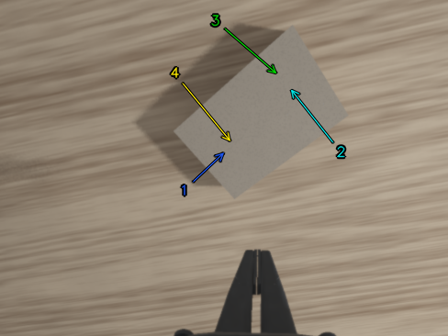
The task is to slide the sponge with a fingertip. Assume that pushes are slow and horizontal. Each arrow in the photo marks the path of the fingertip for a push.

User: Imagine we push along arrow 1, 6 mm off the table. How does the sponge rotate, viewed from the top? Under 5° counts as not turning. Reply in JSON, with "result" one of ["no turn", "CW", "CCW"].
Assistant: {"result": "no turn"}
